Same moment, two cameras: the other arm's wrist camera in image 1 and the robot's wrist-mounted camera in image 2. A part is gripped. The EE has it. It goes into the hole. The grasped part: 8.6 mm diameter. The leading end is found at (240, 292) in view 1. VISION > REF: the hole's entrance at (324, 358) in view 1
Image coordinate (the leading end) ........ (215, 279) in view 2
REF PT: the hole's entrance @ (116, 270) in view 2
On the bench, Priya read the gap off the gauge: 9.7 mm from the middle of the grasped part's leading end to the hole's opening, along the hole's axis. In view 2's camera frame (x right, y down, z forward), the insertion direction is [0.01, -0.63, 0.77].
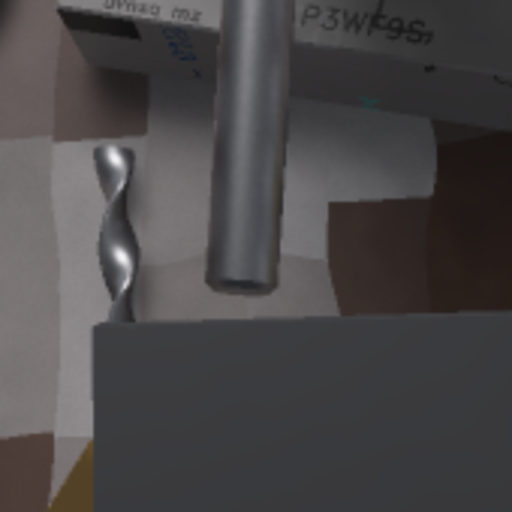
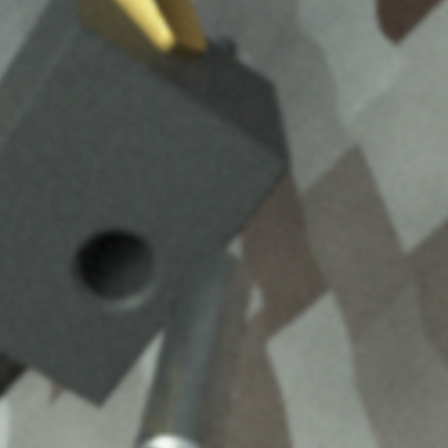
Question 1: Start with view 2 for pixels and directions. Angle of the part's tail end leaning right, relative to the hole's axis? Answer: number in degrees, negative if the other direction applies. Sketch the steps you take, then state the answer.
Leading end at (215, 279)
30 mm back along its center line: (184, 422)
If it were straight, that would be at (231, 422)
The difference has a component of 47.1 px left
At about 10.05 px/mm, that's 47.1 / 10.05 = 4.7 mm
Its tail end leans asin(4.7 / 30) = 9° that way, so its leading end points right
Answer: -9

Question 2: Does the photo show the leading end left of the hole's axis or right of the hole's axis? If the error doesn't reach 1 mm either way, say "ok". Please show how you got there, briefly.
Leading end at (215, 279), hole at (116, 270)
Gap along the axis ≈ 9.7 mm
Pushed straight in, it lands at (211, 241)
Its miss has a component of 96.0 px right
Scale that way ≈ 8.27 px/mm
Offset = 96.0 / 8.27 = 11.6 mm
Answer: Right

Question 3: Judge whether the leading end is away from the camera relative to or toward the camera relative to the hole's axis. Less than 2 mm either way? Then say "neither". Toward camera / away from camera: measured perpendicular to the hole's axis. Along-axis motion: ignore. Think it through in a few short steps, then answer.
View 2: leading end at (215, 279), hole at (116, 270)
View 1: leading end at (240, 292), hole at (324, 358)
Let g be the gap along the axis, d the offset away from view 2's camera, and s the offset to the right in view 2
s ≈ 11.6 mm
In view 2 it looks 1.2 mm out along the axis: 0.46 g + 0.89 d - 0.06 s = 1.2
In view 1 it looks 8.1 mm out along the axis: 0.98 g - 0.13 d - 0.16 s = 8.1
Solving: g = 9.8 mm, d = -2.9 mm
Answer: Toward
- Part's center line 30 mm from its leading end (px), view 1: (256, 34)
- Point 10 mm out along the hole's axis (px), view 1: (322, 270)
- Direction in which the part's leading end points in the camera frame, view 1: [-0.06, 1.00, 0.04]
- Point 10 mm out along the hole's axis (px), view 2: (116, 310)
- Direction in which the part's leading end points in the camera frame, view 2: [0.17, -0.63, 0.76]
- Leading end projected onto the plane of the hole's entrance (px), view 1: (242, 373)
